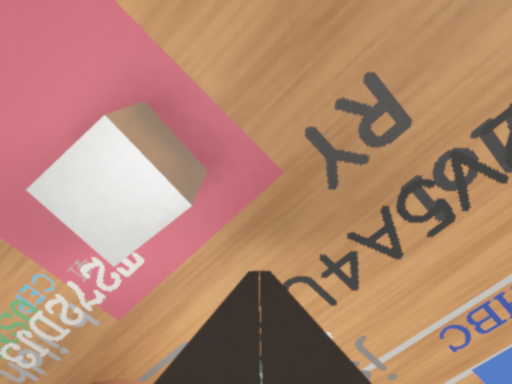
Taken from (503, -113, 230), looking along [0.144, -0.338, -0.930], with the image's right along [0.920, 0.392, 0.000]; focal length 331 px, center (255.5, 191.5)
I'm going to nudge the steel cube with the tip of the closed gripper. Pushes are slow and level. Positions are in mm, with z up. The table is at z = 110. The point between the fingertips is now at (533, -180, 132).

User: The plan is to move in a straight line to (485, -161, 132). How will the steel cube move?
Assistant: It slides, and turns counterclockwise by about 20° (seen from above).
